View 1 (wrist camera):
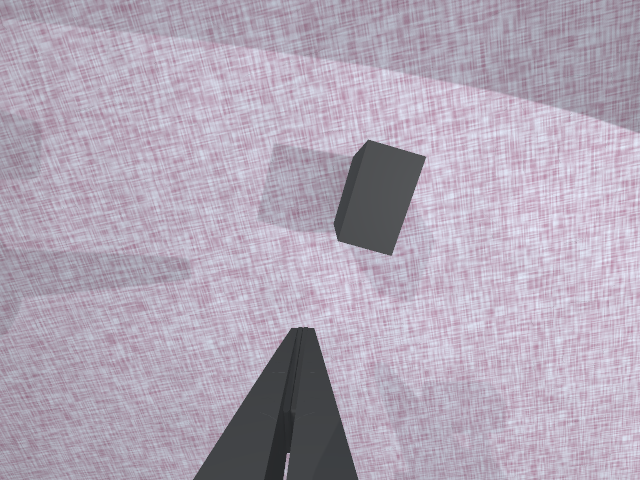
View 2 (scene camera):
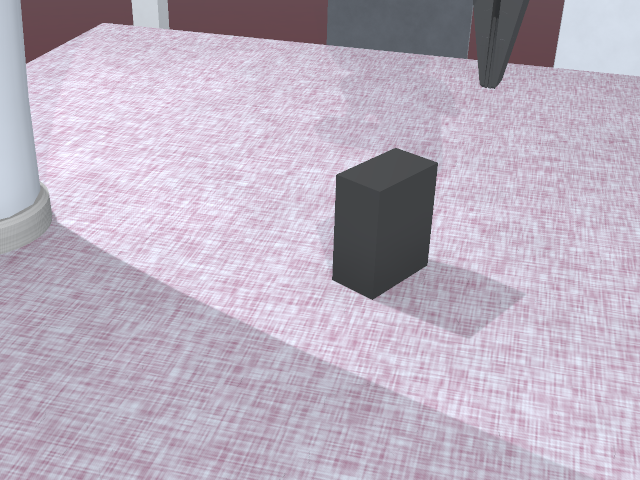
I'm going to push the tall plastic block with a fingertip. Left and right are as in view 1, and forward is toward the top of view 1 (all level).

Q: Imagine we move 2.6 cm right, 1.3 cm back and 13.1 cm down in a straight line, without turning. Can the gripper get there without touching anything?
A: No
